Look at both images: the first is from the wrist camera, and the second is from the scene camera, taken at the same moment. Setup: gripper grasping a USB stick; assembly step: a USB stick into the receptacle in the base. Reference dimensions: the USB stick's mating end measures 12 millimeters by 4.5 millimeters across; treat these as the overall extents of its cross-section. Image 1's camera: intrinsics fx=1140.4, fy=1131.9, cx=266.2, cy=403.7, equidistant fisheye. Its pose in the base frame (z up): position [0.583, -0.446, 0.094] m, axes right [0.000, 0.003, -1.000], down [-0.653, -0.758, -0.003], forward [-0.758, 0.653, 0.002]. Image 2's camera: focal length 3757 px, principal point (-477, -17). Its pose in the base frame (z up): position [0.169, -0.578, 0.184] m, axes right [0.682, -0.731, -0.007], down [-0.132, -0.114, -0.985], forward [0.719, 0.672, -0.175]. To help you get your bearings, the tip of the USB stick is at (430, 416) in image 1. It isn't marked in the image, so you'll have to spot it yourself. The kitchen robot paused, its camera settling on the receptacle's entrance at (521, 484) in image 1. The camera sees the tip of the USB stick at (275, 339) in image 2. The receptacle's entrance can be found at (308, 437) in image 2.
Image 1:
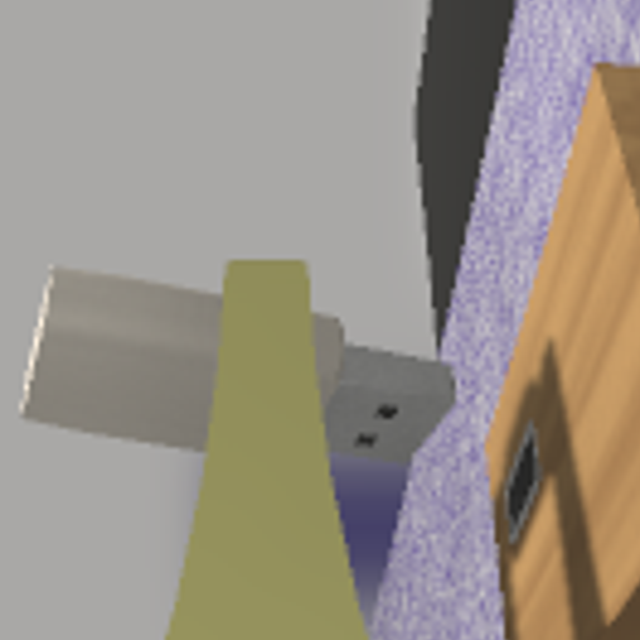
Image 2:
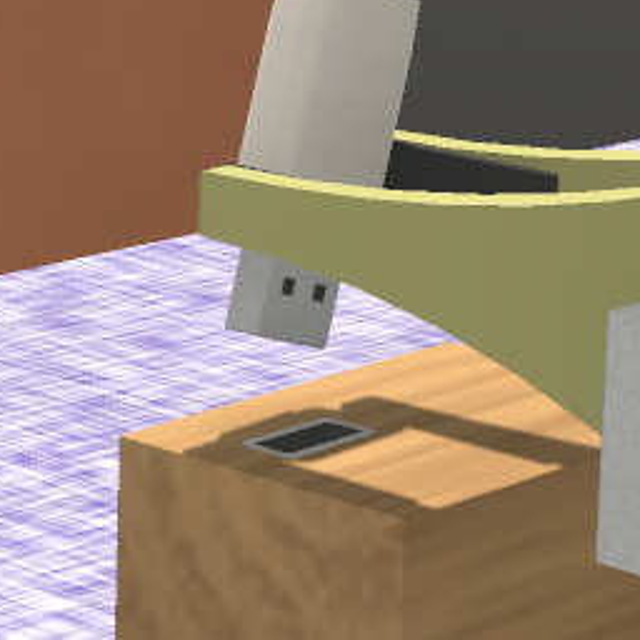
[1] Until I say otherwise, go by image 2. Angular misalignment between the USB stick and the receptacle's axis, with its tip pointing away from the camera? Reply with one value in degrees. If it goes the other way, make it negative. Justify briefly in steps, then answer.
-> If it were straight, the USB stick would be seen about 75° from end-on
It's seen about 88° from end-on
Its back end leans 88 - 75 = 13° away from the camera, so its tip points toward the camera
Answer: -13

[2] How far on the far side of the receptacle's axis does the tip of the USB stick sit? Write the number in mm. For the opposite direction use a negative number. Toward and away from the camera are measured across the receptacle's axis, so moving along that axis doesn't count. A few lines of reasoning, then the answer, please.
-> Image 2: tip at (275, 339), receptacle at (308, 437)
Image 1: tip at (430, 416), receptacle at (521, 484)
Let g be the gap along the axis, d the offset away from image 2's camera, and s the offset to the right in image 2
s ≈ -3.7 mm
In image 2 it looks 10.0 mm out along the axis: 0.96 g + 0.29 d = 10.0
In image 1 it looks -6.7 mm across the axis (down is positive): -0.93 d + 0.38 s = -6.7
Solving: g = 8.7 mm, d = 5.7 mm
Answer: 5.7

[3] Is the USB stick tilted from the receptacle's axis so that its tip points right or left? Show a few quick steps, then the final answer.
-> Tip at (275, 339)
30 mm back along its center line: (336, 58)
If it were straight, that would be at (283, 56)
The difference has a component of 53.3 px right
At about 9.86 px/mm, that's 53.3 / 9.86 = 5.4 mm
Its back end leans asin(5.4 / 30) = 10° that way, so its tip points left
Answer: Left
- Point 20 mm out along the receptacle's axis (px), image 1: (314, 485)
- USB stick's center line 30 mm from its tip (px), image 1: (122, 361)
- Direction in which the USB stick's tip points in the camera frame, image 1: [0.96, 0.17, 0.24]
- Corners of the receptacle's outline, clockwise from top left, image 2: (251, 444), (328, 421), (364, 431), (288, 454)
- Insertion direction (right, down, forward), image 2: [0.01, 0.98, 0.17]
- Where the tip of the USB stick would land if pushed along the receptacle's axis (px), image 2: (272, 420)
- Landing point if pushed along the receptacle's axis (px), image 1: (518, 416)
